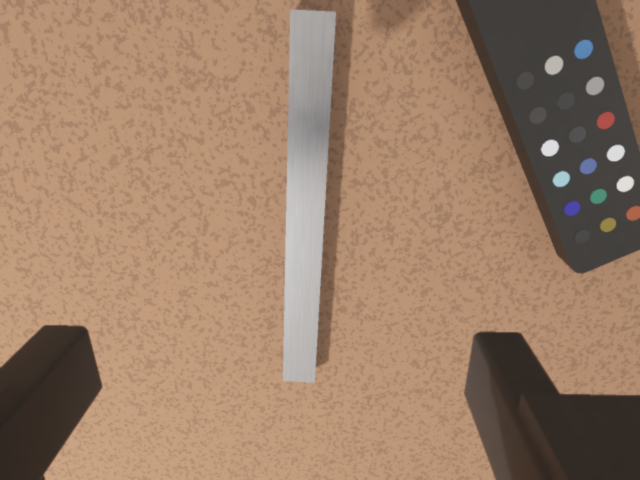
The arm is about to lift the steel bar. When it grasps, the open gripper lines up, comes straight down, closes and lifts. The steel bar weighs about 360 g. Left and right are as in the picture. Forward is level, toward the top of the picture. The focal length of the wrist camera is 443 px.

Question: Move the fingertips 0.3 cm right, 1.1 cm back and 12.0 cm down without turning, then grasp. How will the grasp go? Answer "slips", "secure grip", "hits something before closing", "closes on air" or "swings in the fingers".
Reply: secure grip

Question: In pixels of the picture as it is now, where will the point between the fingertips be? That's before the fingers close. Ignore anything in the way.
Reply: [313, 219]

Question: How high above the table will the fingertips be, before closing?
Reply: 0.7 cm
